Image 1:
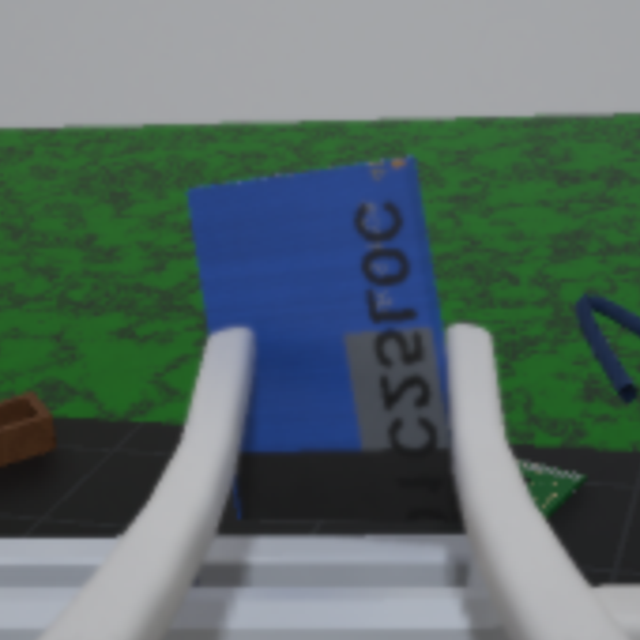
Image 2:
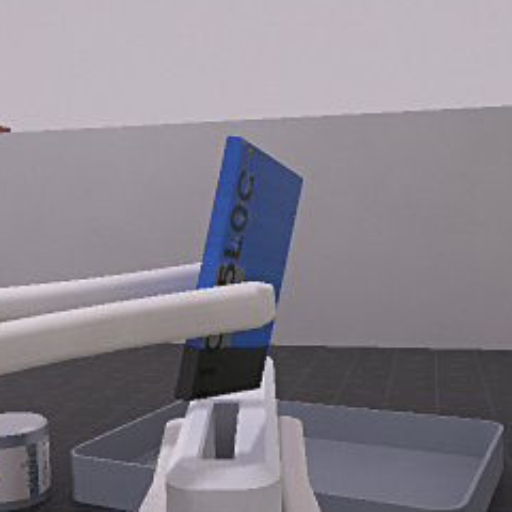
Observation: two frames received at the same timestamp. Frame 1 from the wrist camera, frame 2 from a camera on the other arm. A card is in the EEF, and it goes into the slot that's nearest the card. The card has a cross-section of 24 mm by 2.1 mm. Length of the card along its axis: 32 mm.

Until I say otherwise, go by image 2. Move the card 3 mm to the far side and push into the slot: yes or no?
No. Swing the card's back end 13 degrees left and 6 degrees to the near side, pivoting on its leading end. Turn it 21 degrees counterclockwise, as seen from its back end. Then make that move, and guide it straight in.
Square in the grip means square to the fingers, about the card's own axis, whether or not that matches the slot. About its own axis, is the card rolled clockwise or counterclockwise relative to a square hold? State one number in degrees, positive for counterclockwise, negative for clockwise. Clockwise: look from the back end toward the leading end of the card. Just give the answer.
-28
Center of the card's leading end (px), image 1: (350, 517)
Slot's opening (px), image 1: (327, 571)
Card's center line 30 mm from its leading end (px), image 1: (299, 194)
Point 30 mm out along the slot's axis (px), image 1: (300, 264)
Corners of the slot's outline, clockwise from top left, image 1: (196, 559), (468, 557), (466, 583), (185, 584)
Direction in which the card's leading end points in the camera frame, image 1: [0.16, 0.99, -0.03]
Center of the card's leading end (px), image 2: (221, 393)
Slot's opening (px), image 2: (222, 425)
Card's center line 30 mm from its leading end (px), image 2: (266, 173)
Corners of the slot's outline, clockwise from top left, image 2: (213, 399), (239, 399), (233, 458), (199, 458)
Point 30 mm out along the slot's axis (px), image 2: (215, 207)
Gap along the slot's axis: 5 mm
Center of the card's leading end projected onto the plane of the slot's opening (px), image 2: (222, 431)
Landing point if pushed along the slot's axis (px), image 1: (355, 569)
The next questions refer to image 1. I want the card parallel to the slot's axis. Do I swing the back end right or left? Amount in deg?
Right, 4 degrees
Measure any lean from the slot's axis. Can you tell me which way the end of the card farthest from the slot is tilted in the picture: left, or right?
Left
